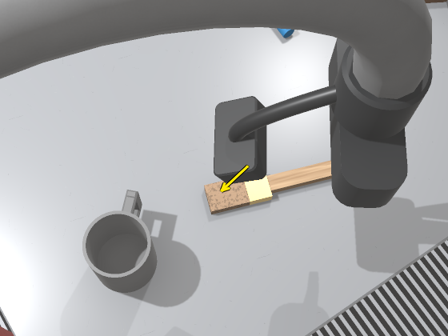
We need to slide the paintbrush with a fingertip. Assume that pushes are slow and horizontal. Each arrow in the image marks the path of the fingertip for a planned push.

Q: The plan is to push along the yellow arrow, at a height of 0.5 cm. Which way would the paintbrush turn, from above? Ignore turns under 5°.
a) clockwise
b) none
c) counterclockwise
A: c
